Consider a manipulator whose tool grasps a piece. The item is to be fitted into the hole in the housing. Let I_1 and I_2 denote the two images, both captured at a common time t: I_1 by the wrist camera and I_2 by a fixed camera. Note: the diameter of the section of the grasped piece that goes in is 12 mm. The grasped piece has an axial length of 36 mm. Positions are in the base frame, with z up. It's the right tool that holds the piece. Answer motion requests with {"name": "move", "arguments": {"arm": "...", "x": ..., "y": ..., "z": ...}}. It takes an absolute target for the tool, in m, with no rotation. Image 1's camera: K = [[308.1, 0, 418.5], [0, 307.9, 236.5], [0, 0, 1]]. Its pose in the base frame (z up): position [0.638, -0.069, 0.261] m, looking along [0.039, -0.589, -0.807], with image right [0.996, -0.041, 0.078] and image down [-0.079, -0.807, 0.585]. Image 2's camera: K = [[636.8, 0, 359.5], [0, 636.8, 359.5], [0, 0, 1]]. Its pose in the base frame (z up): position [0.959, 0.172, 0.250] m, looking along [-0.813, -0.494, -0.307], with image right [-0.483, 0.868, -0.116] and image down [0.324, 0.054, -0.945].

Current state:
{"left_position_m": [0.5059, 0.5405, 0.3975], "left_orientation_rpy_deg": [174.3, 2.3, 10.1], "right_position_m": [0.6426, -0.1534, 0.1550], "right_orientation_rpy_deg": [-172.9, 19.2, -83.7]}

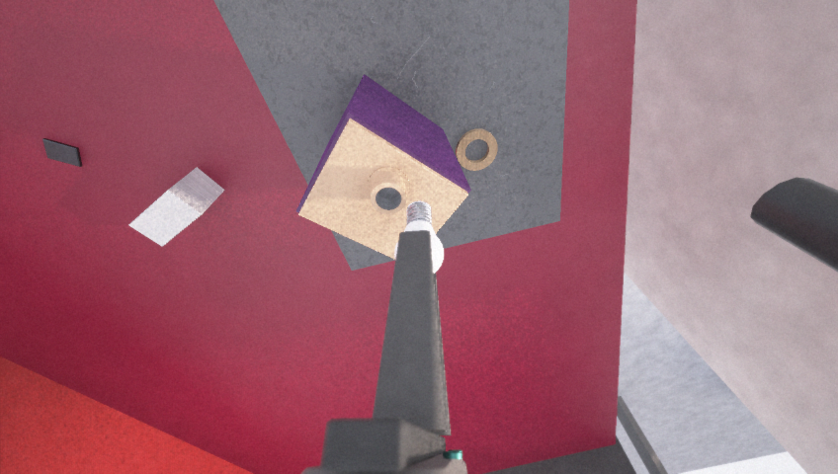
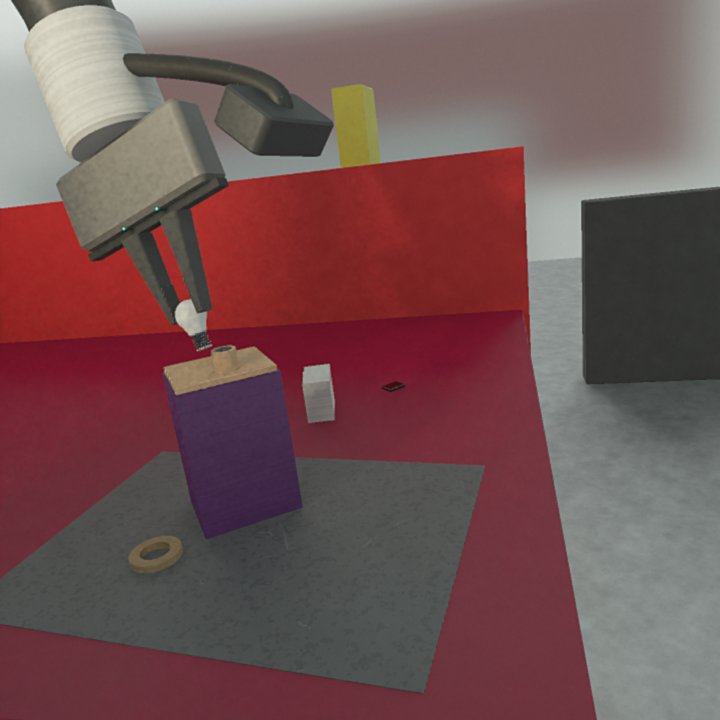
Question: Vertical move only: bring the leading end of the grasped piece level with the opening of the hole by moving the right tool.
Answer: {"name": "move", "arguments": {"arm": "right", "x": 0.6426, "y": -0.1534, "z": 0.1499}}
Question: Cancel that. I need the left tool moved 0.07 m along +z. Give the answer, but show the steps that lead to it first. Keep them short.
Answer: Now at [0.5059, 0.5405, 0.3975]
Move by [0.0000, 0.0000, 0.0700]
x: 0.5059 + 0.0000 = 0.5059
y: 0.5405 + 0.0000 = 0.5405
z: 0.3975 + 0.0700 = 0.4675
=> {"name": "move", "arguments": {"arm": "left", "x": 0.5059, "y": 0.5405, "z": 0.4675}}
